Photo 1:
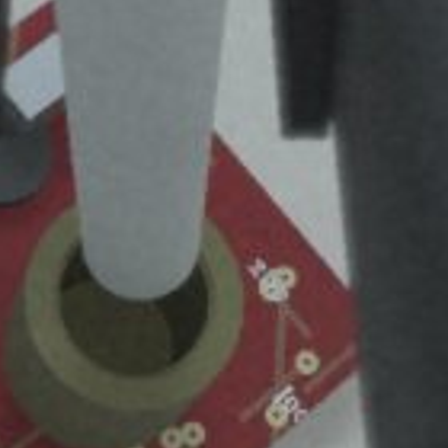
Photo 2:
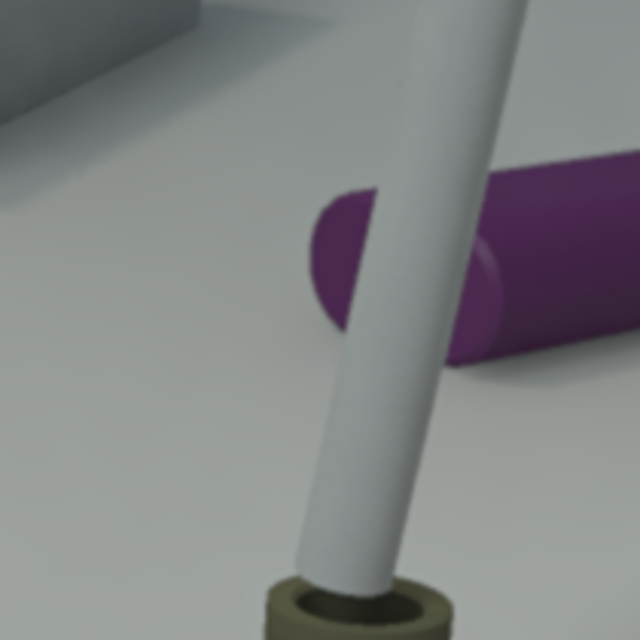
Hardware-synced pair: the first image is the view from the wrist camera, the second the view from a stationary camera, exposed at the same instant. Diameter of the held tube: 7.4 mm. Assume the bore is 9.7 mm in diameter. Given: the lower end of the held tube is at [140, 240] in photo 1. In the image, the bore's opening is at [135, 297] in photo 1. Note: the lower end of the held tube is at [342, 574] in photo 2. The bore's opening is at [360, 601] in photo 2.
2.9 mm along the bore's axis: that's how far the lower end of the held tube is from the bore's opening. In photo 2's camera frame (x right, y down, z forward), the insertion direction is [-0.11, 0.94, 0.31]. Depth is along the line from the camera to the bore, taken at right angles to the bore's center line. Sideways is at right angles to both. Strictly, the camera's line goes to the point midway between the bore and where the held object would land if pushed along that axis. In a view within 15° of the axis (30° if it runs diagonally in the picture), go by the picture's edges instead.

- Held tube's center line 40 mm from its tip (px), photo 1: [140, 49]
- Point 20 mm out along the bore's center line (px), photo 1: [184, 215]
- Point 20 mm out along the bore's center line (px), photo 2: [380, 346]
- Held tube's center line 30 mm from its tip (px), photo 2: [430, 193]
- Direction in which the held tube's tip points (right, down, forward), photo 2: [-0.25, 0.91, 0.34]
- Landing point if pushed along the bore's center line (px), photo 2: [340, 611]
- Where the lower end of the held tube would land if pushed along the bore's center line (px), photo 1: [134, 252]
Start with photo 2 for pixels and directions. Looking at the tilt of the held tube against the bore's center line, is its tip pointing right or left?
Left
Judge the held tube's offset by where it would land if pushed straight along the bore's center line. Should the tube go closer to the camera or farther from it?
Farther
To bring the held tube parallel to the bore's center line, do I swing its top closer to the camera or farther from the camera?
Farther
